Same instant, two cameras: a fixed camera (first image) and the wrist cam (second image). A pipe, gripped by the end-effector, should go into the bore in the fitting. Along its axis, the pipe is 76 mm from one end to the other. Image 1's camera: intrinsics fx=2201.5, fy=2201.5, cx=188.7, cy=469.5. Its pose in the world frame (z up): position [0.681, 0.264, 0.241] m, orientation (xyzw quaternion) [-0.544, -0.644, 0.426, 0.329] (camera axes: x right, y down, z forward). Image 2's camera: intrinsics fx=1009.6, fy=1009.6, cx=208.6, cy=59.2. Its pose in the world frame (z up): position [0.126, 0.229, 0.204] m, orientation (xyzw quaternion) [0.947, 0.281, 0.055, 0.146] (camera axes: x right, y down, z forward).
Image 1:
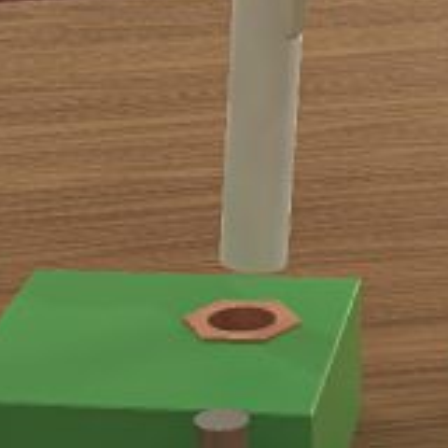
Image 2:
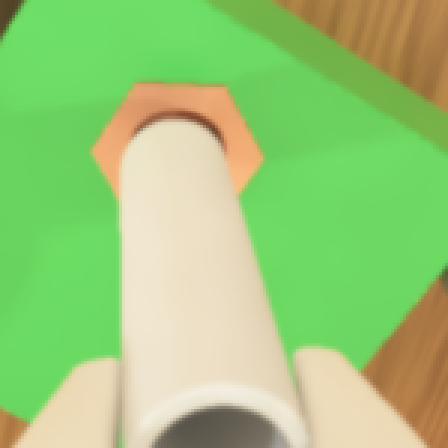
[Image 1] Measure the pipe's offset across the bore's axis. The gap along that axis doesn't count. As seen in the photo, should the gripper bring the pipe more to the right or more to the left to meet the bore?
It should bring it more to the left.
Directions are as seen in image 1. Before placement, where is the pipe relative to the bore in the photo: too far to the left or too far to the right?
It's too far to the right.
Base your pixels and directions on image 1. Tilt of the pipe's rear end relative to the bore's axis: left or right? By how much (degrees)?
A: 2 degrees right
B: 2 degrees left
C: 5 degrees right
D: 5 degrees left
C
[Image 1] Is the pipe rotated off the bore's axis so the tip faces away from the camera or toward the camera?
away
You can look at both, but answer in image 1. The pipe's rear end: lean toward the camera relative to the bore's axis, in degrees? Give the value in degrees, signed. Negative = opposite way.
2
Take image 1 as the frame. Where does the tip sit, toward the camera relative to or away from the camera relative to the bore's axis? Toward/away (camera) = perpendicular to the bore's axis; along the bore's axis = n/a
away
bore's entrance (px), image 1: [241, 319]
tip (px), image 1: [253, 260]
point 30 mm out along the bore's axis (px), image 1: [238, 206]
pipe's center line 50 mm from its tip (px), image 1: [264, 68]
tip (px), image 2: [174, 170]
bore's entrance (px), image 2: [177, 155]
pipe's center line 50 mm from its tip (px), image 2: [197, 324]
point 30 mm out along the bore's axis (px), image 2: [175, 235]
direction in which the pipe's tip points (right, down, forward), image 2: [-0.09, -0.25, 0.97]
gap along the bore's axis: 15.0 mm
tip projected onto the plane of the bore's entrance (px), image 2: [175, 135]
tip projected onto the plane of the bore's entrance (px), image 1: [255, 316]
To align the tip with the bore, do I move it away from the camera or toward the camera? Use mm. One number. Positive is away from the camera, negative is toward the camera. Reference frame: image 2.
3.8
